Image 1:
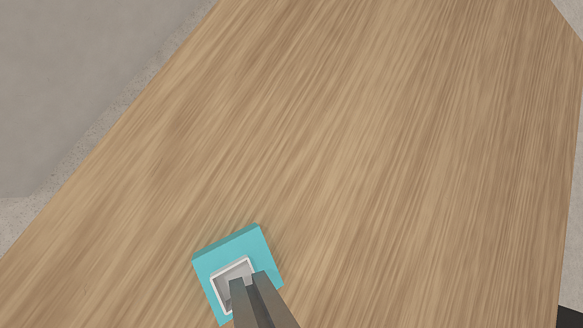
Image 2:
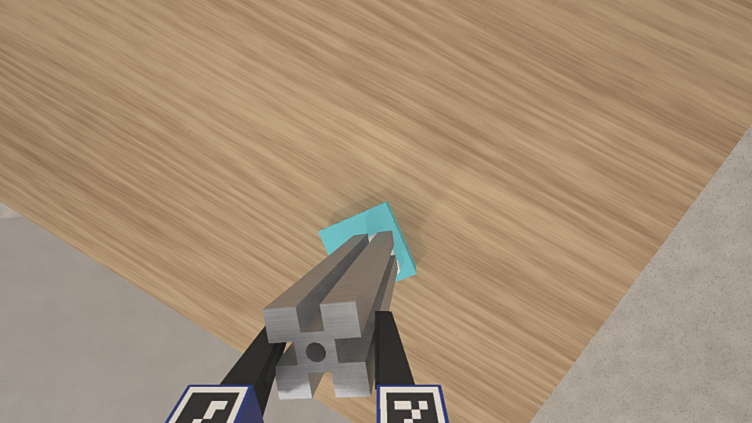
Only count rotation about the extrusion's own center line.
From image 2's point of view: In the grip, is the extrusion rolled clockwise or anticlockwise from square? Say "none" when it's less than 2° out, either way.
Anticlockwise
